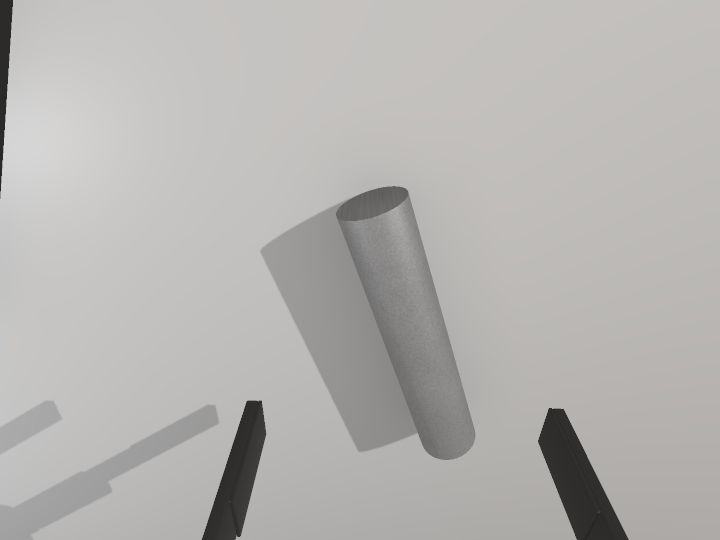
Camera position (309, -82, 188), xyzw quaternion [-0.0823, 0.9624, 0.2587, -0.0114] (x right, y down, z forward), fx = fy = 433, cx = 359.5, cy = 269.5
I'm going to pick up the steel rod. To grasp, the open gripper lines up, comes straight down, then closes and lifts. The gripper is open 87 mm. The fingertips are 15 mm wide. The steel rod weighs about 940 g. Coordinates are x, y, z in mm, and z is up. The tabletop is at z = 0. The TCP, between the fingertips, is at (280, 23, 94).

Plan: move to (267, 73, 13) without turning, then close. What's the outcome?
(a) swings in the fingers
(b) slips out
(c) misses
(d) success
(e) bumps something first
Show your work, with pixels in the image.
Open fingertips: (314, 363) and (477, 368)
Their height above the table: 13 mm
Way in: clear.
The fingers overlap it by 19 mm from their tips.
Width at the pads: 37 mm
Once gripped, the pads press on it about 15° from head-on.
Weight: about 940 g
Center of mass: (415, 338), 23 mm horizontally from the middle of where it's gripped
That's more twist than the pads can resist.
Answer: a

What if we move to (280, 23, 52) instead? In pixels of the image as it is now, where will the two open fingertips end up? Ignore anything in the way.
(286, 332) and (505, 338)

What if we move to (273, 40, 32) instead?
(306, 337) and (496, 342)

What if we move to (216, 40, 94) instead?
(446, 476) and (702, 483)
